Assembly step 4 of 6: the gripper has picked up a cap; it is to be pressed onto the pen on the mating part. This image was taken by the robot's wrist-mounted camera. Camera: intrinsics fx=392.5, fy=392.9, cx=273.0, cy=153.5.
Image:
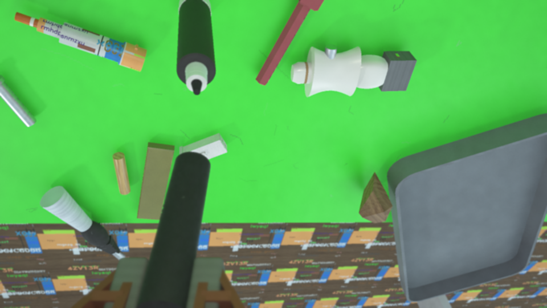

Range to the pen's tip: 14.1 cm
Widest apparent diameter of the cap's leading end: 36 px
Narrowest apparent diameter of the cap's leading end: 25 px
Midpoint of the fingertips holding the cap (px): [173, 264]
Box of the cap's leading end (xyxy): [175, 150, 211, 176]

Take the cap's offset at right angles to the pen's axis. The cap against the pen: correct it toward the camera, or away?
toward the camera

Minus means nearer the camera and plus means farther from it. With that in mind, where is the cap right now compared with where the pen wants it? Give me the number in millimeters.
+5.8 mm
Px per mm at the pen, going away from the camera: 2.4
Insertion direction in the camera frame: [-0.15, -0.68, 0.72]
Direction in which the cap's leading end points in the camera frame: [0.00, -0.68, 0.73]
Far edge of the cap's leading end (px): [193, 176]

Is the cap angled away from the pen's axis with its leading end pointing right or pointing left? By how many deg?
Right, 9°

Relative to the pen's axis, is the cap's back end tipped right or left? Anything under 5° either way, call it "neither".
Left
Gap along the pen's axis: 29.9 mm
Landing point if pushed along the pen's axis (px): [192, 105]

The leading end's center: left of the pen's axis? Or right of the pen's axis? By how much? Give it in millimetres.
Left, 1.5 mm

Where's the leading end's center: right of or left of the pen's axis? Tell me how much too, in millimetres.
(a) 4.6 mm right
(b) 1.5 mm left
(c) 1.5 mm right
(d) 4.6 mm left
b
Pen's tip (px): [196, 92]
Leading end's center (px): [193, 163]
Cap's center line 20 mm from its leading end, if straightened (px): [193, 216]
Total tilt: 9°
